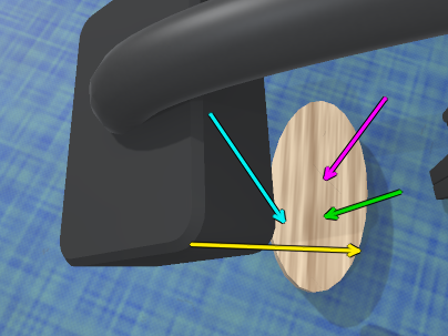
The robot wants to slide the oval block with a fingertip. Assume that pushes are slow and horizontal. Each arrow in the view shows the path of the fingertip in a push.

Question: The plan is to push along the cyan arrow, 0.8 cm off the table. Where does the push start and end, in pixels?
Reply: From (210, 114) to (283, 220)

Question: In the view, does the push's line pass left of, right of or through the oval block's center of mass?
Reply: Left of it

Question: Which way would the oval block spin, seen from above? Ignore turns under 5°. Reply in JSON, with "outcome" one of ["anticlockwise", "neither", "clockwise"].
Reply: {"outcome": "anticlockwise"}
